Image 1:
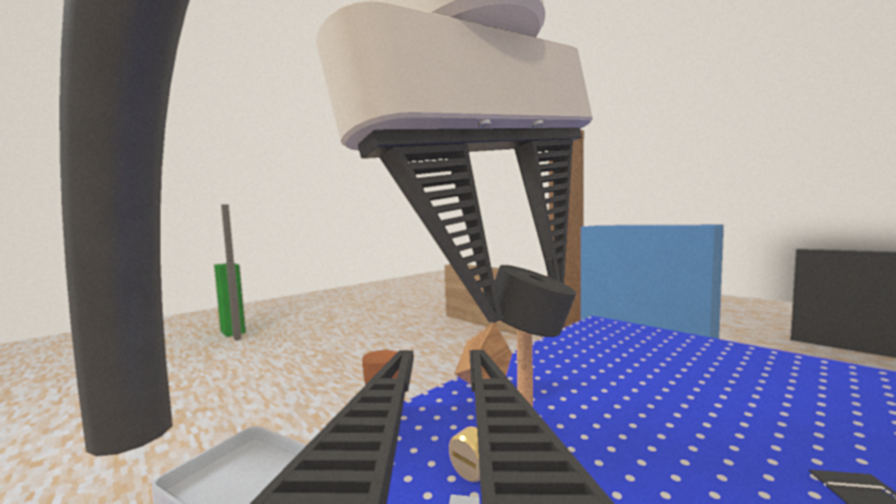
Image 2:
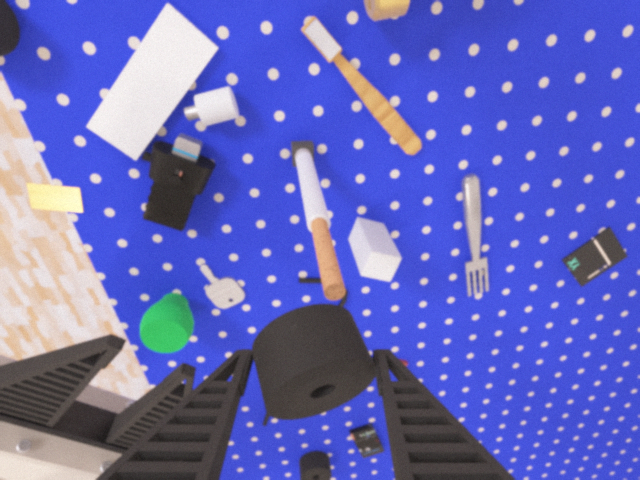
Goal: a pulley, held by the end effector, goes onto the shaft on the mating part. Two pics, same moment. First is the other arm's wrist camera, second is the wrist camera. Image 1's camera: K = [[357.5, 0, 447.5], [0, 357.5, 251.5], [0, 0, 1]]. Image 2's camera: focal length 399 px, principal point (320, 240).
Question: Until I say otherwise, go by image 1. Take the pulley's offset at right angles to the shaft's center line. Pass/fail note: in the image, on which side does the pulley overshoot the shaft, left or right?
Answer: Left
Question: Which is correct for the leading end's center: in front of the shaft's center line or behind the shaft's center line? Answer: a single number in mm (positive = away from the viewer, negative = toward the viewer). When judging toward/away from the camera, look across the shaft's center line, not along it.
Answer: -15.3
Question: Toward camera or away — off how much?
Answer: 15.3 mm toward the camera.
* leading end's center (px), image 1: (522, 319)
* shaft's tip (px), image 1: (524, 331)
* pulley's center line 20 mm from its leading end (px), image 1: (536, 279)
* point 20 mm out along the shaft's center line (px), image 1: (524, 292)
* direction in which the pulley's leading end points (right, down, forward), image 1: [-0.30, 0.94, 0.17]
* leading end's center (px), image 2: (303, 335)
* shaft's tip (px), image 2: (334, 292)
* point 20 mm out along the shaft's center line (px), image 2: (343, 331)
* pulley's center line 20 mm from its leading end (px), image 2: (322, 389)
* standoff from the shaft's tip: 10.7 mm
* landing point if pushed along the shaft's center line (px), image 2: (301, 314)
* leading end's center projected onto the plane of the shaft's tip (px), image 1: (522, 341)
